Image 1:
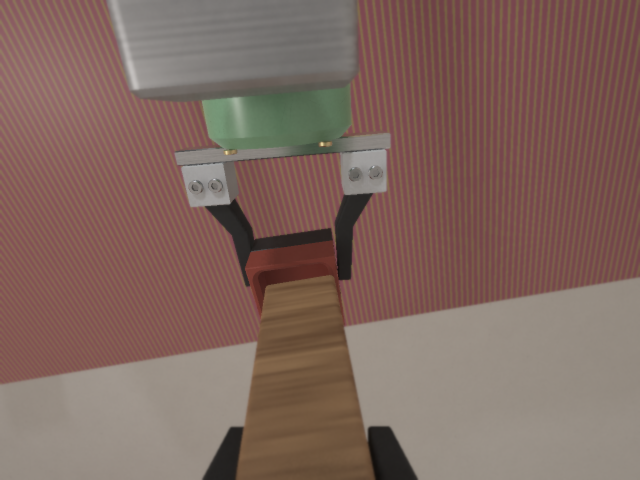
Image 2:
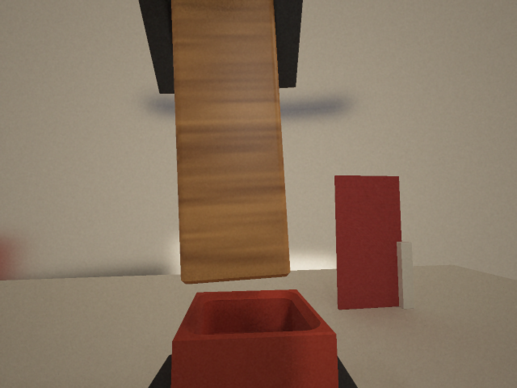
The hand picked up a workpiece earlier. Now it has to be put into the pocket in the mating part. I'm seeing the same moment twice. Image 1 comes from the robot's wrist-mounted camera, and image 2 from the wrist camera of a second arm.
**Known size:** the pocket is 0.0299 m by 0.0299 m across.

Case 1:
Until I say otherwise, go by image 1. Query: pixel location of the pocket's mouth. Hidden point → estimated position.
(297, 298)
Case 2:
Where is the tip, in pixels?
(304, 306)
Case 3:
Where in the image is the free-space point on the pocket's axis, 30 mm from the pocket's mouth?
(294, 353)
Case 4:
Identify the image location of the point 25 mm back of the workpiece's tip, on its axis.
(306, 355)
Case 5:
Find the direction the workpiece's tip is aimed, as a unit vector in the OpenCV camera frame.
[-0.05, -0.41, 0.91]
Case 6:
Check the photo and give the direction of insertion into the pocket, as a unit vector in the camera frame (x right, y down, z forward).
[-0.01, -0.45, 0.89]
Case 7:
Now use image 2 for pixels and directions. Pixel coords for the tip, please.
(236, 268)
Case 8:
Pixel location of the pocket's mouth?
(250, 307)
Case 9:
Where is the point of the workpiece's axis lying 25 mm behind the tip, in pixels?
(231, 179)
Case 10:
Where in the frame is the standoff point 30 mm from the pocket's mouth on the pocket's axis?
(250, 206)
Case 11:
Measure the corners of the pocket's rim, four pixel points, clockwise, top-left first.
(205, 294), (289, 292), (316, 326), (191, 331)
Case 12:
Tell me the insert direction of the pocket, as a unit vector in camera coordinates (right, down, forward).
[0.01, 0.99, -0.11]
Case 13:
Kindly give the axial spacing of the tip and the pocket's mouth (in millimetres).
12.3
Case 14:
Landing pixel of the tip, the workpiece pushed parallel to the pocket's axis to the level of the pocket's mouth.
(236, 314)
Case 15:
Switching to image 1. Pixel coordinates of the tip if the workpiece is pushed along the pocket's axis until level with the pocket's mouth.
(305, 287)
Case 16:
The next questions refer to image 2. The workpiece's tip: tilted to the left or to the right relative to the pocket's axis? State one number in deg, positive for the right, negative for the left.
2.8
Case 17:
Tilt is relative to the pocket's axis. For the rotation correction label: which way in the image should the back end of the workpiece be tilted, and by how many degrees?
Right, 2.8°
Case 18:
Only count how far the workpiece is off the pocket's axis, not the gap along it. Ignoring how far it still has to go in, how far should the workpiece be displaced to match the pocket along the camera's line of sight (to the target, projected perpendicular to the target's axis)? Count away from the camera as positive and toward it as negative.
+5.3 mm
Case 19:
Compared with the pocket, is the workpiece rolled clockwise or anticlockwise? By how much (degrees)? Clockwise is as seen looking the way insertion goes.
0.0°
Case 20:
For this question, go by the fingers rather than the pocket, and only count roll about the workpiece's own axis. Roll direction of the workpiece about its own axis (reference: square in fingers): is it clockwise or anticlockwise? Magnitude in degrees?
9.5° anticlockwise
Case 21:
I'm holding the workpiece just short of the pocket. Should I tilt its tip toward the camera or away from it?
Toward the camera.
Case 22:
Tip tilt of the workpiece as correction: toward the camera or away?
As correction, the tip should be tilted 2.3° toward the camera.
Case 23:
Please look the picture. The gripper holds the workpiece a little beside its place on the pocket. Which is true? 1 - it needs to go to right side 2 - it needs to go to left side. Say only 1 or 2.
1
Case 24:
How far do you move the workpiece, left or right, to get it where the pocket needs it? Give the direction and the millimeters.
4.2 mm right
